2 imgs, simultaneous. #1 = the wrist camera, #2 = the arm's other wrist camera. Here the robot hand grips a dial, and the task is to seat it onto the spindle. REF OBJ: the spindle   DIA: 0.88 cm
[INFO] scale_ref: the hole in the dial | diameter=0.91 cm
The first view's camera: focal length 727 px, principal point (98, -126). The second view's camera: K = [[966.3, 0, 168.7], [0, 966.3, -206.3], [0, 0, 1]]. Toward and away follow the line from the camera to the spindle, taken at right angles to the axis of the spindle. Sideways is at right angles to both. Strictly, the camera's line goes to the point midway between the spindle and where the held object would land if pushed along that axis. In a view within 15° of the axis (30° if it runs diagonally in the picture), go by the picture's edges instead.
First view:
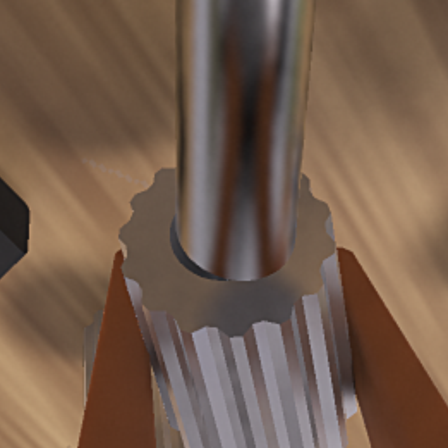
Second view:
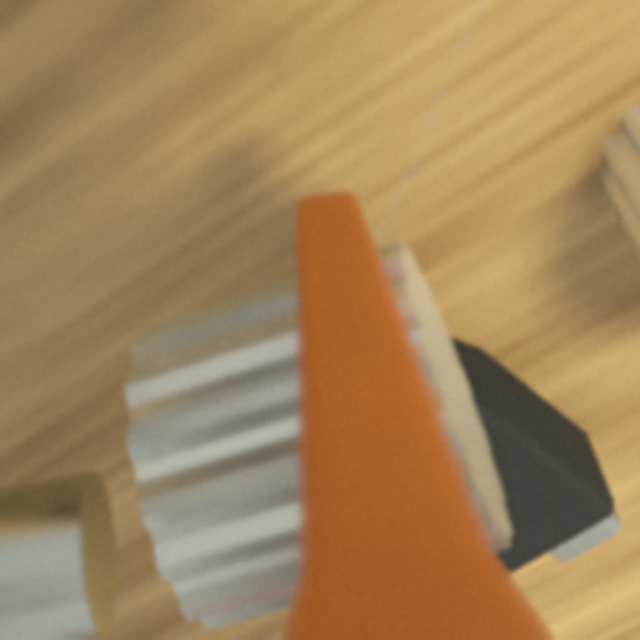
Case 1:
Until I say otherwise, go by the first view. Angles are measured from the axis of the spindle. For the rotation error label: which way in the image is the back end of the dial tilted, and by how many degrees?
Right, 10°
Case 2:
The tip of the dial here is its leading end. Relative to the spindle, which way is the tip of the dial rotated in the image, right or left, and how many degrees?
Left, 10 degrees
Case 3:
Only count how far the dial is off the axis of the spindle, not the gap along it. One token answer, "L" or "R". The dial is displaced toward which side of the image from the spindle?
L
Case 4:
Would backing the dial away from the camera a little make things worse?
Yes
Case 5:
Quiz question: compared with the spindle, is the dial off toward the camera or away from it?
Away from it
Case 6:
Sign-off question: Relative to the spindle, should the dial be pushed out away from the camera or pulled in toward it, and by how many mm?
In toward the camera, 4 mm
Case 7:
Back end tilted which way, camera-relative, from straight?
Away from the camera.
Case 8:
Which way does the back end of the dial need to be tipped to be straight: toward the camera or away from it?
The back end needs to be tipped toward the camera.
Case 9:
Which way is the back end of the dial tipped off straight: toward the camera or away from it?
The back end is tipped away from the camera.
